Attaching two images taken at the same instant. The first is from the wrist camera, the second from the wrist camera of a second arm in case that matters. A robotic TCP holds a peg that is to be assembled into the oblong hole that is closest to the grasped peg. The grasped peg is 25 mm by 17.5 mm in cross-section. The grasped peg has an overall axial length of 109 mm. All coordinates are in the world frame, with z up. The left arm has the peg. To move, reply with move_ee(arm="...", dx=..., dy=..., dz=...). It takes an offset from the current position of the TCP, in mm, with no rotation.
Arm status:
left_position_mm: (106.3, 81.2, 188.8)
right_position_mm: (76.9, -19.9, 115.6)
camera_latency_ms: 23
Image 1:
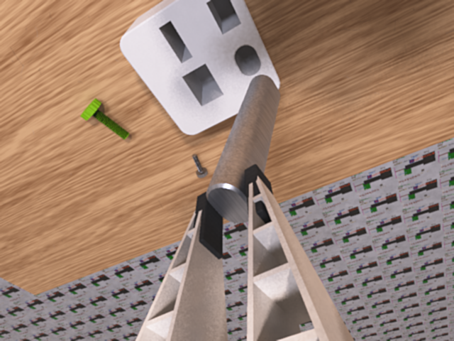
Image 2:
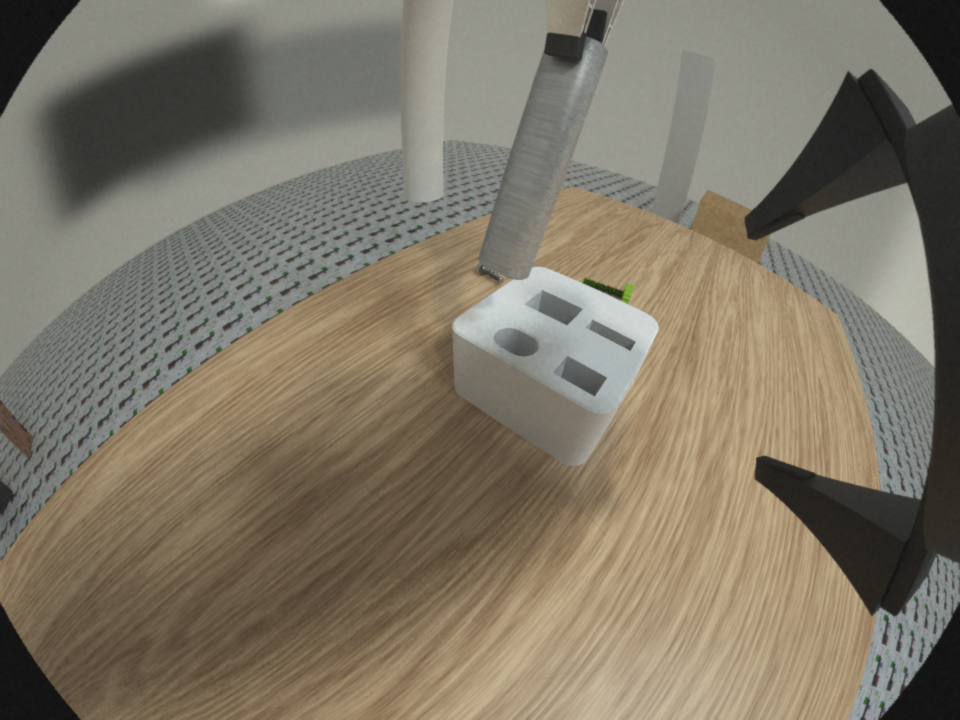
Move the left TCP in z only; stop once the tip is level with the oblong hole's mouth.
move_ee(arm="left", dx=0.0, dy=0.0, dz=-41.1)

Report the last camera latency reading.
23 ms
